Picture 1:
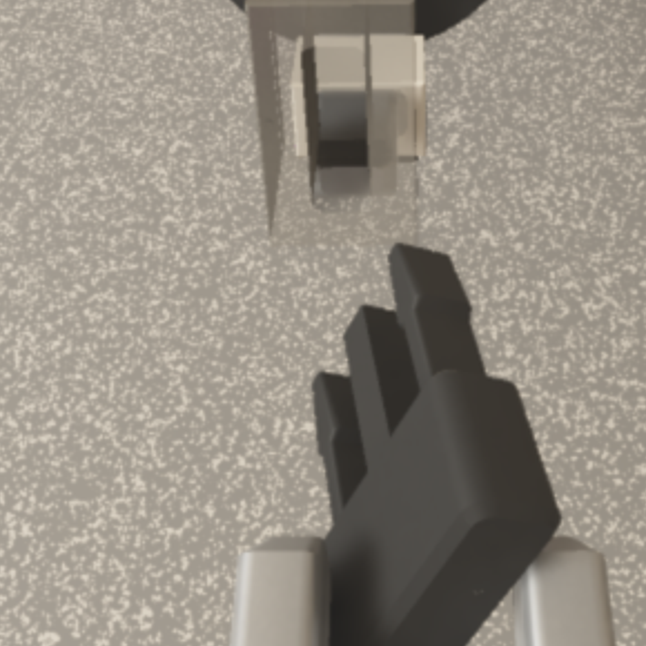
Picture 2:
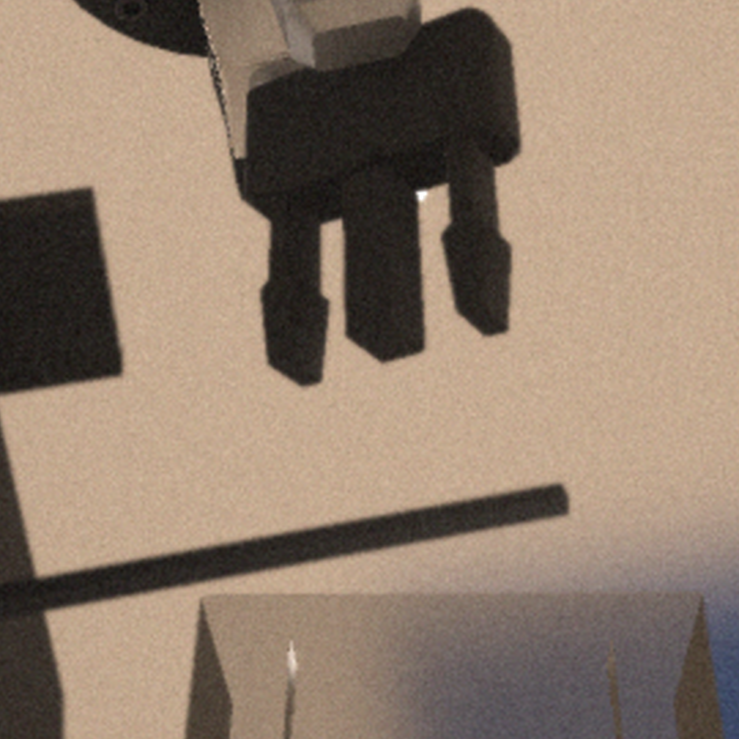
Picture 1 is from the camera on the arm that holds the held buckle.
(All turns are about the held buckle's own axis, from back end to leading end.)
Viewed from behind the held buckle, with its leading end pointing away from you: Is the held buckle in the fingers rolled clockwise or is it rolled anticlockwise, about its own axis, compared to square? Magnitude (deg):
27° clockwise

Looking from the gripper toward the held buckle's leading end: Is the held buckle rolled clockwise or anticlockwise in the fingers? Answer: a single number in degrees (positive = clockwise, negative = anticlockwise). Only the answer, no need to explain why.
27

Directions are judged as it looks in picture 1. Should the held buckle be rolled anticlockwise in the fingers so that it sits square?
Yes

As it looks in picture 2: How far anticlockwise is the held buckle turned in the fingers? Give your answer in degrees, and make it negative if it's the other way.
27
